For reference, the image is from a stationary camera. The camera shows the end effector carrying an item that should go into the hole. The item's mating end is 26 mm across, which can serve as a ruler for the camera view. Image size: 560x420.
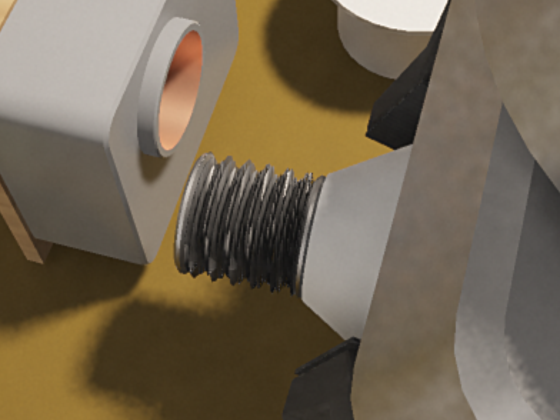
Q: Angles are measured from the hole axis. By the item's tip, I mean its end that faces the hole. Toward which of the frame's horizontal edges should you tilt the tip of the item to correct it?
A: Toward the top edge
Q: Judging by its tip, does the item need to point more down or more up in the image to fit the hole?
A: up
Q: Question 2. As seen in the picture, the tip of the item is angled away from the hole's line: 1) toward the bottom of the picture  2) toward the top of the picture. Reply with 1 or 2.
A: 1
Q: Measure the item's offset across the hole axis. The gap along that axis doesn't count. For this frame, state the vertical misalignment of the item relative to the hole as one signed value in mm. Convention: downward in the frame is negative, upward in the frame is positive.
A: -24.3 mm
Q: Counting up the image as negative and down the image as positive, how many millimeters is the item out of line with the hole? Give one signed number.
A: +24.3 mm
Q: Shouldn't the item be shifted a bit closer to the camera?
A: No
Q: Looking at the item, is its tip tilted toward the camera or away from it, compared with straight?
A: toward
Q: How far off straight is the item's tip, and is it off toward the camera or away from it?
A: 2°, toward the camera
